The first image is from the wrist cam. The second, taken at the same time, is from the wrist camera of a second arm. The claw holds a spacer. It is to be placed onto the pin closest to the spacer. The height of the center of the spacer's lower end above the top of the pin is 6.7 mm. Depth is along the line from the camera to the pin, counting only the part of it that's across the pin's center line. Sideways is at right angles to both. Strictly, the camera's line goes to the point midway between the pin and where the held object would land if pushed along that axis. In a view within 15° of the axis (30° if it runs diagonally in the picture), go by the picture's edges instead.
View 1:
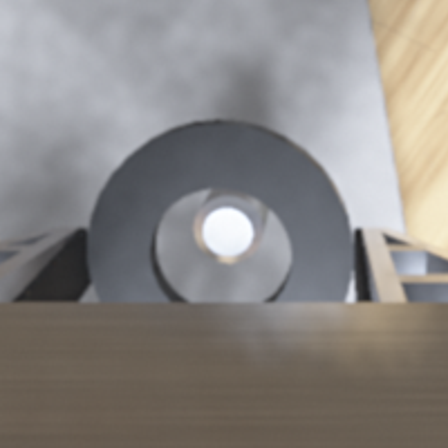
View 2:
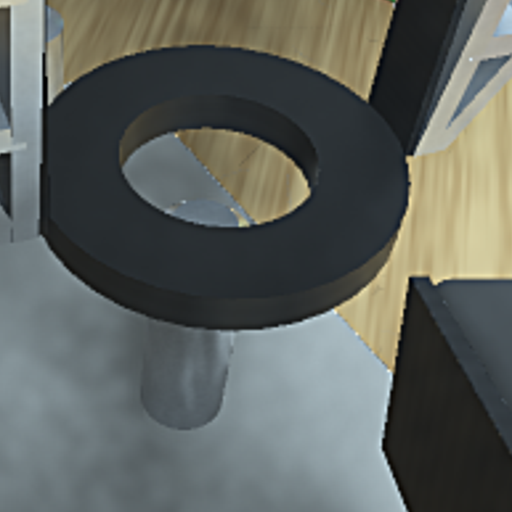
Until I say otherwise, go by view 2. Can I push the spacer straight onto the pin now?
Yes. It's lined up and straight, so slide it straight on.
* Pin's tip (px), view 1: [227, 232]
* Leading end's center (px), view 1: [224, 248]
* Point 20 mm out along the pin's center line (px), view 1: [214, 266]
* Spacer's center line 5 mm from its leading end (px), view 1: [221, 256]
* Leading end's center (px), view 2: [213, 190]
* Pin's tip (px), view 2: [204, 223]
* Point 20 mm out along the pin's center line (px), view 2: [221, 102]
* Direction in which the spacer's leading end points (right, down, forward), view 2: [-0.02, 0.68, 0.73]
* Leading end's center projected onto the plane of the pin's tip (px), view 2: [208, 228]
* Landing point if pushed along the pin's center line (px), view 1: [228, 237]

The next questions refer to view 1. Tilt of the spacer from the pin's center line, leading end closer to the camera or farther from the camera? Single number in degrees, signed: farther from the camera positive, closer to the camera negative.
0
